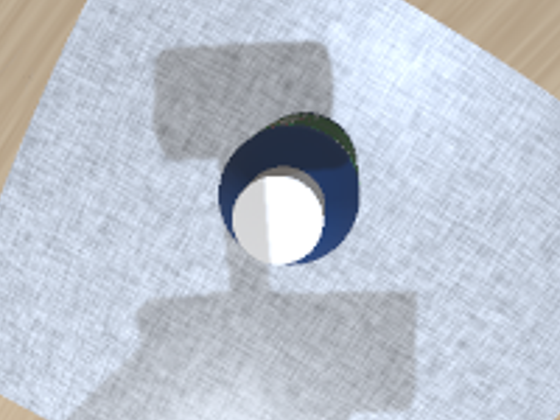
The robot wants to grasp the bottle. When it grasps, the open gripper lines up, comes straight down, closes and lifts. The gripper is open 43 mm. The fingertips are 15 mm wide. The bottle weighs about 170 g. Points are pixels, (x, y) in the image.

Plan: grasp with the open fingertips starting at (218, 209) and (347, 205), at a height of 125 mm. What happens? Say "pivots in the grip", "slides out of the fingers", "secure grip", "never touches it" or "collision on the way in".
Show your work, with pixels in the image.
Way in: clear.
The fingers overlap it by 18 mm from their tips.
Width at the pads: 27 mm
Once gripped, the pads press on it head-on.
Weight: about 170 g
Center of mass: (296, 181), 1 mm horizontally from the middle of where it's gripped
The pads can hold that.
Answer: secure grip
